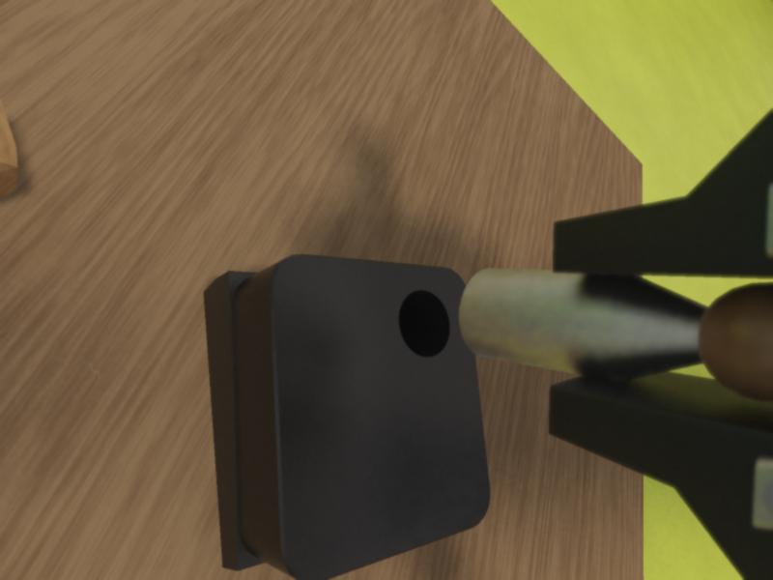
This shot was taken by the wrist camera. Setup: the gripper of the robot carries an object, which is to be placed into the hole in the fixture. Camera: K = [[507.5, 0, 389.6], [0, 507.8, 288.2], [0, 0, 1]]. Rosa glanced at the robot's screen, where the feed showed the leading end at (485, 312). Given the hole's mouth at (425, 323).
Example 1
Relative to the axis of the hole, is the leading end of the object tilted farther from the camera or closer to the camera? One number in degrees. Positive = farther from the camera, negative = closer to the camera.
-2
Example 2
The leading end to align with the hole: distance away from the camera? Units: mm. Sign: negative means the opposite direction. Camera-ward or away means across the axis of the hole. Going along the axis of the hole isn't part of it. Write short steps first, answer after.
Leading end at (485, 312), hole at (425, 323)
Gap along the axis ≈ 28.1 mm
Pushed straight in, it lands at (387, 332)
Its miss has a component of 38.9 px closer to the camera
Scale that way ≈ 3.47 px/mm
Offset = 38.9 / 3.47 = 11.2 mm
So: 11.2
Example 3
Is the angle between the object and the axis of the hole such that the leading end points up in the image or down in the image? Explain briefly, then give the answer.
Leading end at (485, 312)
30 mm back along its center line: (676, 332)
If it were straight, that would be at (665, 275)
The difference has a component of 58.1 px down in the image
At about 8.0 px/mm, that's 58.1 / 8.0 = 7.3 mm
Its back end leans asin(7.3 / 30) = 14° that way, so its leading end points up in the image
So: up
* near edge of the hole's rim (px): (399, 328)
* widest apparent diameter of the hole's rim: 68 px
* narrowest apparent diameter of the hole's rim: 50 px
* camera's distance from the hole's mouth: 11.6 cm
